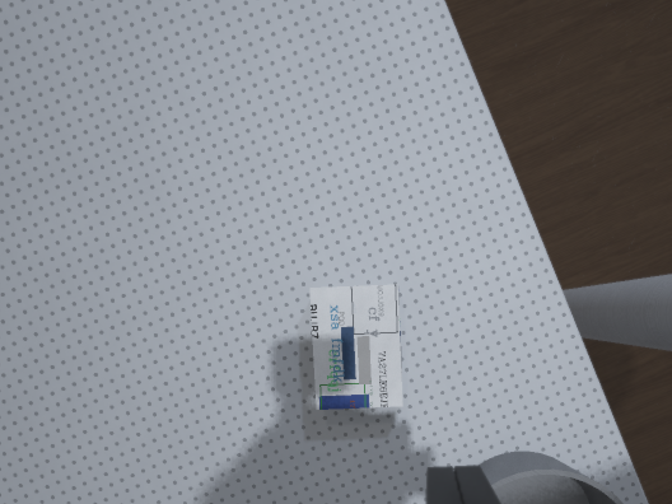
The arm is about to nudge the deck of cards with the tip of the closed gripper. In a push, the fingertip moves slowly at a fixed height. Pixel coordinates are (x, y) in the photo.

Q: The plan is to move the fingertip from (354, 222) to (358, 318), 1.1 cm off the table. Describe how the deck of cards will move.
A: It slides along with almost no turn.
